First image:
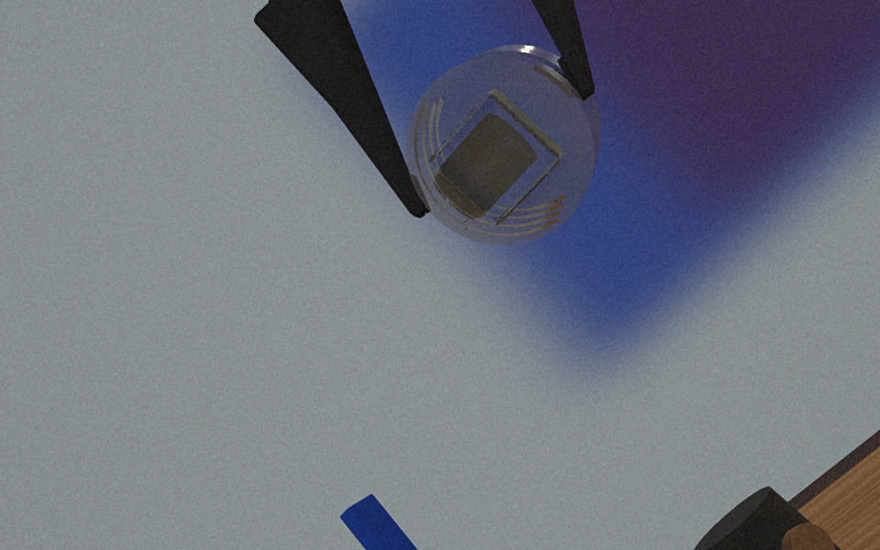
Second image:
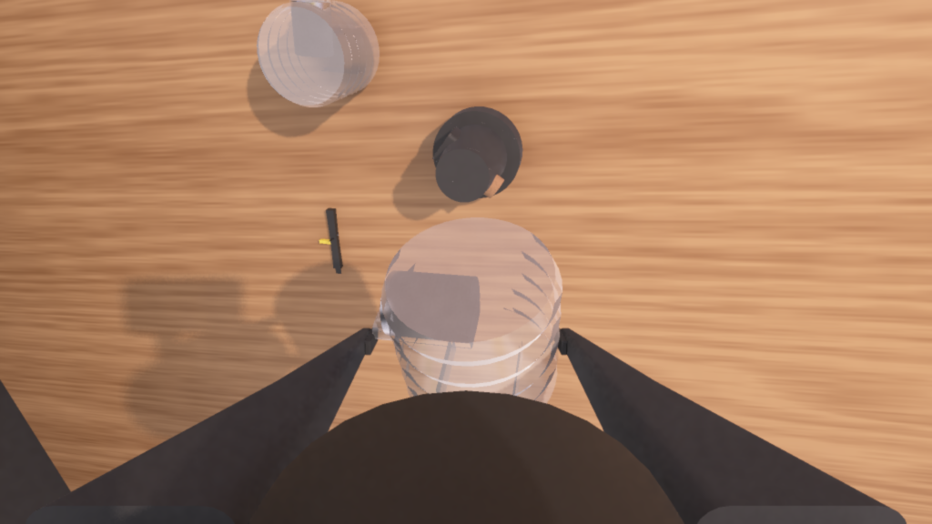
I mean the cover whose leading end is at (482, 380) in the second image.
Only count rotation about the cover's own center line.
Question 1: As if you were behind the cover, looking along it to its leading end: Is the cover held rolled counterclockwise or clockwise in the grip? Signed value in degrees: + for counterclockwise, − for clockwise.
-11

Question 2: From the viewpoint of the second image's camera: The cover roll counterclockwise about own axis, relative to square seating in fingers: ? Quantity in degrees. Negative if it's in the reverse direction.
-11

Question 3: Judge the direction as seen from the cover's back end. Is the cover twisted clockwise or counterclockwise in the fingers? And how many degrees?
Clockwise, 11 deg
